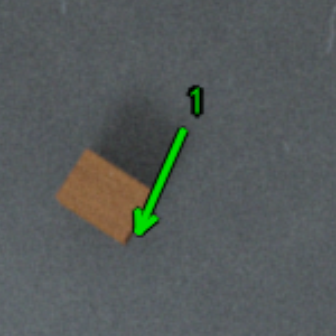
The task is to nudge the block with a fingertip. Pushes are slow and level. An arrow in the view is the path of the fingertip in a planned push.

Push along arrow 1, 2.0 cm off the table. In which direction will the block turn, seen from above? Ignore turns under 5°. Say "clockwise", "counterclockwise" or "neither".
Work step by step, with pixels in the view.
The push goes from (183, 130) to (139, 231).
In the view, it goes mostly down.
The center of mass is at (106, 198).
The push's line passes right of the center of mass.
Pushing down, right of the center of mass, turns it clockwise.
Answer: clockwise
